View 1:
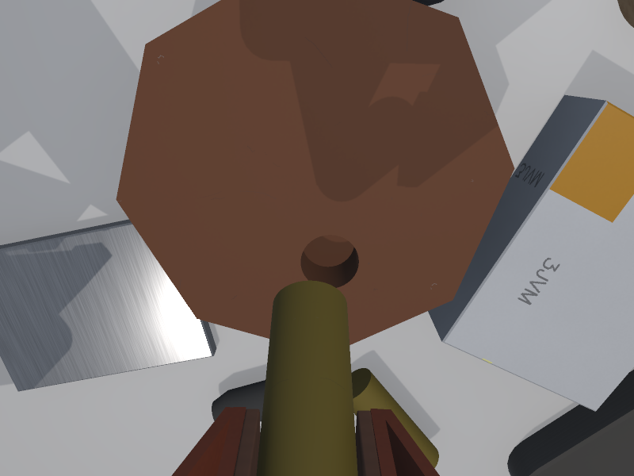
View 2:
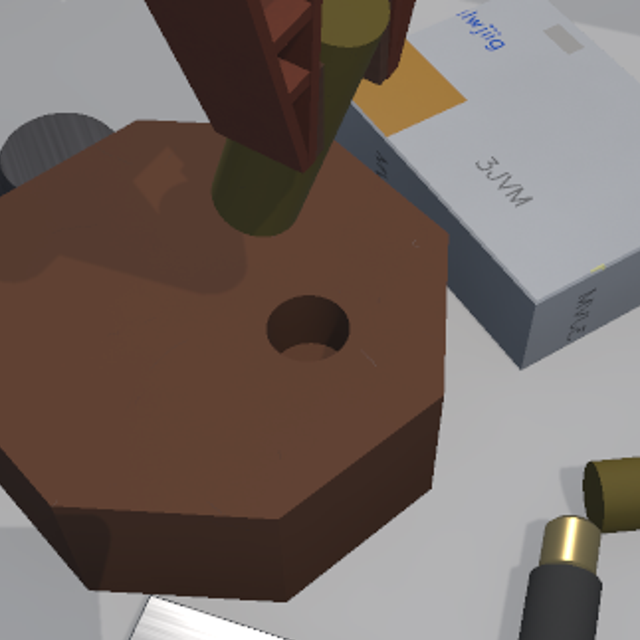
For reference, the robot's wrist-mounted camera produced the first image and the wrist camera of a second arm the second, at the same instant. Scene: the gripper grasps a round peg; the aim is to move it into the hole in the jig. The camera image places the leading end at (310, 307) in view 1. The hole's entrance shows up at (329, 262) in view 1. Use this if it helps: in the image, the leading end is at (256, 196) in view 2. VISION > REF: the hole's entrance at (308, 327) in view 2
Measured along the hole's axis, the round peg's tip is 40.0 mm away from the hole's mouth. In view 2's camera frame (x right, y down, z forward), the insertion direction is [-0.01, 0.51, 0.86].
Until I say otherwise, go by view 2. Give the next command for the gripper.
Swing the round peg's back end 16° left and 12° away from the camera, pivoting on its leading end. Move the round peg 8.4 mm right and 1.0 mm away from the camera. Then slide it straight in.
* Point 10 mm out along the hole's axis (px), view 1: (330, 276)
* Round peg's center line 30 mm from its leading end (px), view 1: (307, 437)
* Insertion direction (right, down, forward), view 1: [-0.01, -0.34, 0.94]
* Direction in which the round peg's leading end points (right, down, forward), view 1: [0.00, -0.64, 0.77]
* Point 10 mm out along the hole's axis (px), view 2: (306, 297)
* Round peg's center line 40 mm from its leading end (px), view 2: (314, 49)
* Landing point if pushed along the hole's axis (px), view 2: (268, 333)
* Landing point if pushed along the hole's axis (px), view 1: (311, 242)
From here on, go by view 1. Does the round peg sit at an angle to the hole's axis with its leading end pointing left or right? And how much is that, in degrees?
Right, 1°
